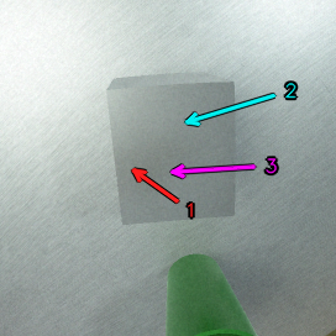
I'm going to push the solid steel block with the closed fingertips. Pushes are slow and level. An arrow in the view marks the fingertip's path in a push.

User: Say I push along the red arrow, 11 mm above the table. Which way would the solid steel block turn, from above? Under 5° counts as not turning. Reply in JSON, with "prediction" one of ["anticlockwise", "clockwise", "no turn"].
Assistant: {"prediction": "clockwise"}
